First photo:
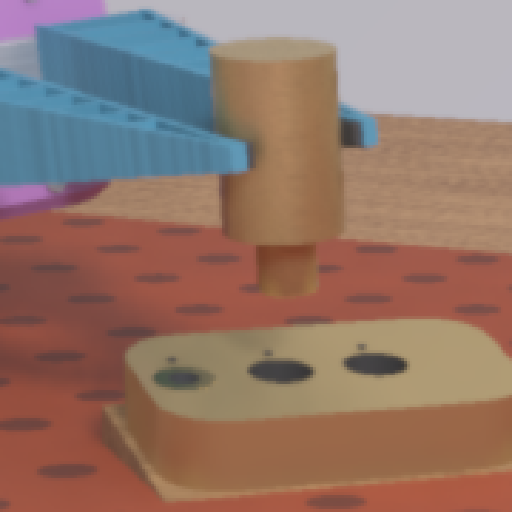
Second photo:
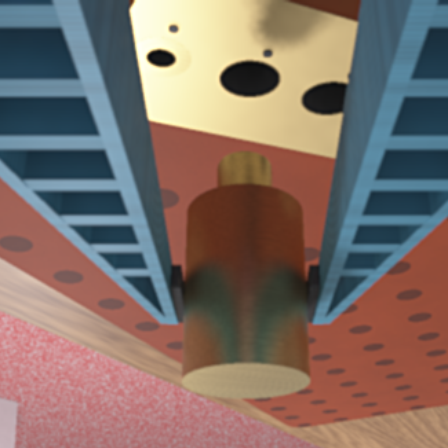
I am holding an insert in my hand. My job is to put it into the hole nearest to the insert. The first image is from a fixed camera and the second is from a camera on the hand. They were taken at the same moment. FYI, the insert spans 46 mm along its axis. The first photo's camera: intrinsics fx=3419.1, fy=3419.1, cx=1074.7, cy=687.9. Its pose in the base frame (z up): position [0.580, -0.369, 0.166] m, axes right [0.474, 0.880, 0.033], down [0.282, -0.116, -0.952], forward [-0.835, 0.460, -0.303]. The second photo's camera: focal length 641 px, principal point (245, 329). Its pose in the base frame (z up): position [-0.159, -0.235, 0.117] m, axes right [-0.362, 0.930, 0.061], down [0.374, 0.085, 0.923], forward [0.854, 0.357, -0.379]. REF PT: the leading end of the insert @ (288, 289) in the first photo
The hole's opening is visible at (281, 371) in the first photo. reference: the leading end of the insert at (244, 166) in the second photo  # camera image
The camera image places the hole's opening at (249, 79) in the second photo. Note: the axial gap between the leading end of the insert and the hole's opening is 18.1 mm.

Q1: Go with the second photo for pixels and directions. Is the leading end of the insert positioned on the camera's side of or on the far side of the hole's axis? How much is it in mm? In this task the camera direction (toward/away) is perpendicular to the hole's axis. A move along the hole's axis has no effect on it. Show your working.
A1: The second photo: tip at (244, 166), hole at (249, 79)
The first photo: tip at (288, 289), hole at (281, 371)
Let g be the gap along the axis, d the offset away from the second photo's camera, and s the offset to the right in the second photo
s ≈ -1.1 mm
In the second photo it looks 16.8 mm out along the axis: 0.82 g + 0.57 d = 16.8
In the first photo it looks 15.5 mm out along the axis: 0.93 g - 0.29 d + 0.23 s = 15.5
Solving: g = 18.0 mm, d = 3.5 mm
Answer: Far side, 3.5 mm
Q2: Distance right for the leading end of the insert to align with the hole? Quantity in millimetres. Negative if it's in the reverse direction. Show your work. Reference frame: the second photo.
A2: Tip at (244, 166), hole at (249, 79)
Gap along the axis ≈ 18.1 mm
Pushed straight in, it lands at (244, 89)
Its miss has a component of 5.4 px left
Scale that way ≈ 4.77 px/mm
Offset = 5.4 / 4.77 = 1.1 mm
Answer: 1.1
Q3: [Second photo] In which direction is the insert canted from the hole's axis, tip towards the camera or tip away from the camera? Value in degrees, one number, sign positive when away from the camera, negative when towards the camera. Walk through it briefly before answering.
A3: If it were straight, the insert would be seen about 62° from end-on
It's seen about 55° from end-on
Its rear end leans 62 - 55 = 7° towards the camera, so its tip points away from the camera
Answer: 7
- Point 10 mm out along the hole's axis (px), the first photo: (281, 322)
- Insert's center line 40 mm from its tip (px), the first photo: (275, 81)
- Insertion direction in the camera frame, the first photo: [-0.11, 0.89, 0.44]
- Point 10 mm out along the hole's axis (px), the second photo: (250, 122)
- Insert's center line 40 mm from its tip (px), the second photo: (245, 350)
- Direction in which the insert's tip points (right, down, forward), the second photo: [-0.01, -0.94, 0.35]
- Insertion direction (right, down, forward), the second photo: [0.00, -0.97, 0.23]
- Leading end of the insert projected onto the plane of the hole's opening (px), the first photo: (287, 377)
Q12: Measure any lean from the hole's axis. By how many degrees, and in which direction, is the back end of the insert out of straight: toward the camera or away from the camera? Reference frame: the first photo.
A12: 6°, away from the camera
